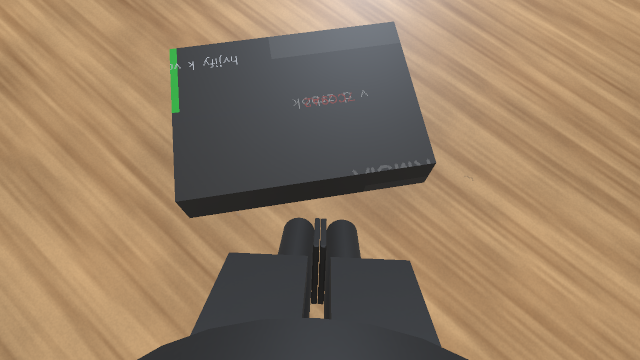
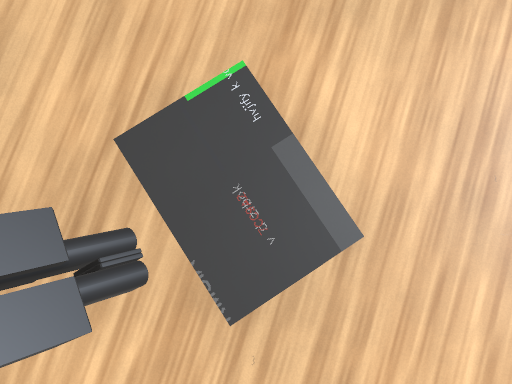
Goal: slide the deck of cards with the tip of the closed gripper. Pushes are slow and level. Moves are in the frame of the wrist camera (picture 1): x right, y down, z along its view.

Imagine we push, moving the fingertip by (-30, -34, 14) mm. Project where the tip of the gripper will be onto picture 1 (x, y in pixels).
(242, 150)

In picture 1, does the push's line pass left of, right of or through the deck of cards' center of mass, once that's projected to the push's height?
Left of it

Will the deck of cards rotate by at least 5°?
Yes
